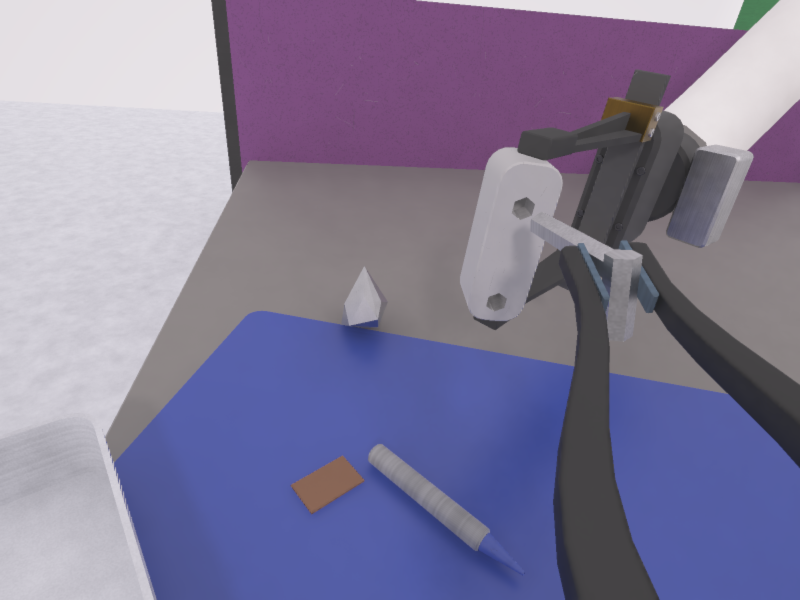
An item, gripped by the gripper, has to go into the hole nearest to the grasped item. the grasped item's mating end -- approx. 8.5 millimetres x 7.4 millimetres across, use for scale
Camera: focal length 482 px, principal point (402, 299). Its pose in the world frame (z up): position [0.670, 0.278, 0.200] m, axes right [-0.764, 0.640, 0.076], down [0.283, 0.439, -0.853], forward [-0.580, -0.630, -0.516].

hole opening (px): (523, 208)
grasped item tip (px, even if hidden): (540, 223)
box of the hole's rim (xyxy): [512, 197, 534, 219]
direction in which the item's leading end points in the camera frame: [-0.14, -0.38, 0.92]
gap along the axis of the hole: 19.0 mm
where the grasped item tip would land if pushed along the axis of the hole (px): (525, 204)
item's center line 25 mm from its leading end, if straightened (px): (566, 255)
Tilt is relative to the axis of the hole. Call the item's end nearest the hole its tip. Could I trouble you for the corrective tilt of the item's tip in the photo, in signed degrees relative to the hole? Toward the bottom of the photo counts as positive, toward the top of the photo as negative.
-8.4°
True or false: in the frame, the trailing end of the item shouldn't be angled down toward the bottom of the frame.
False
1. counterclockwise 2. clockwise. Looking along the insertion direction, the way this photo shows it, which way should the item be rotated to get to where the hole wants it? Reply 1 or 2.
2
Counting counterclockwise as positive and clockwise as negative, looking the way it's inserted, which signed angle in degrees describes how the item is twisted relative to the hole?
11.9°
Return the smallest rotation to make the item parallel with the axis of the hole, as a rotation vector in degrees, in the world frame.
[-7, 5, -4]
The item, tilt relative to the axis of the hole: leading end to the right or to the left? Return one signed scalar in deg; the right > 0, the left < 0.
-4.5
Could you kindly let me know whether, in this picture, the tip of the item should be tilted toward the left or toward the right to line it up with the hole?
The tip should be tilted toward the right.
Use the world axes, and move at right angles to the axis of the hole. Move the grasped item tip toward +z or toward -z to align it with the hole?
-z
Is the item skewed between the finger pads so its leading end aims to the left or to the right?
left
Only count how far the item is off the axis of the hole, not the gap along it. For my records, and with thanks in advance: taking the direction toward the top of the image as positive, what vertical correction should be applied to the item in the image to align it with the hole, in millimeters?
-1.7 mm
